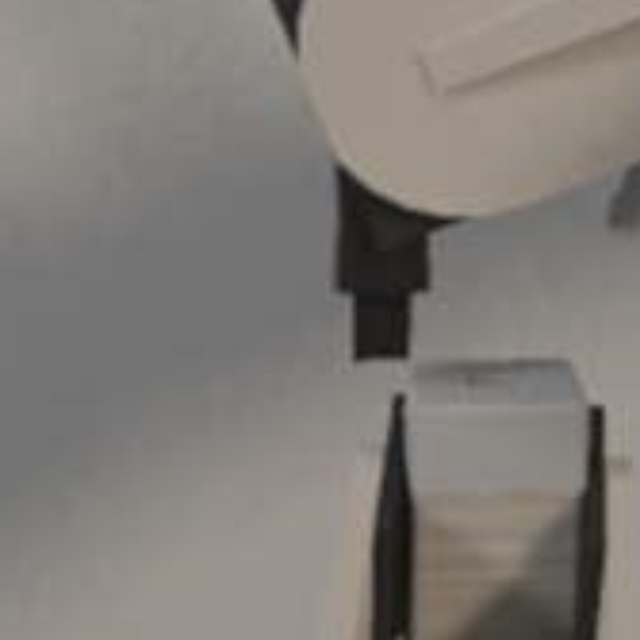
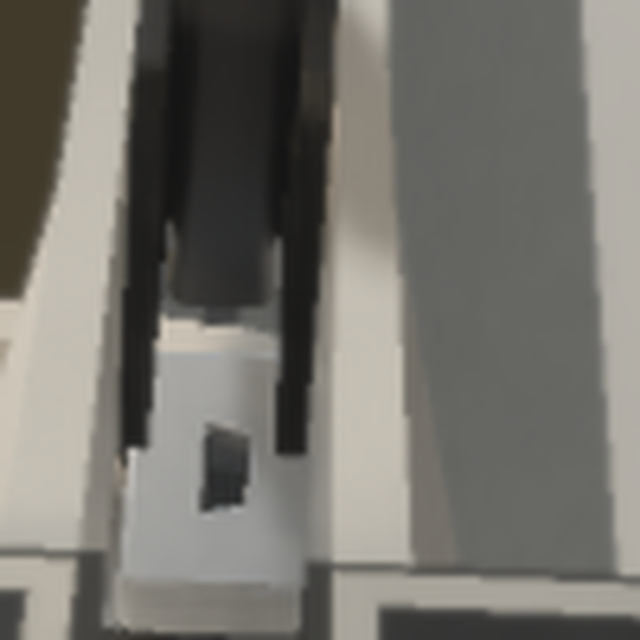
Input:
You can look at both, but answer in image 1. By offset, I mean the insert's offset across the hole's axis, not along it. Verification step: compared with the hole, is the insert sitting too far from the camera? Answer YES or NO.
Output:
NO

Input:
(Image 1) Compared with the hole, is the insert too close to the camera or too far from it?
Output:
Too close

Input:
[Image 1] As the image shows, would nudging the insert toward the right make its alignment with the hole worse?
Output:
No
